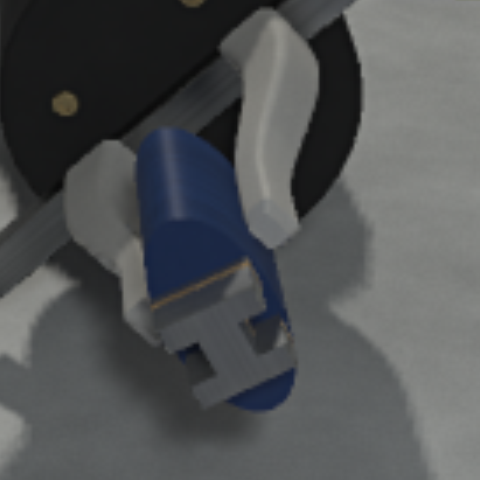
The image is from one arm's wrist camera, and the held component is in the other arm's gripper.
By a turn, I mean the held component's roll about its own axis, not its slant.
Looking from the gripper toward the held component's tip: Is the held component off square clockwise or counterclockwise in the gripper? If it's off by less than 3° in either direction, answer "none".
Counterclockwise
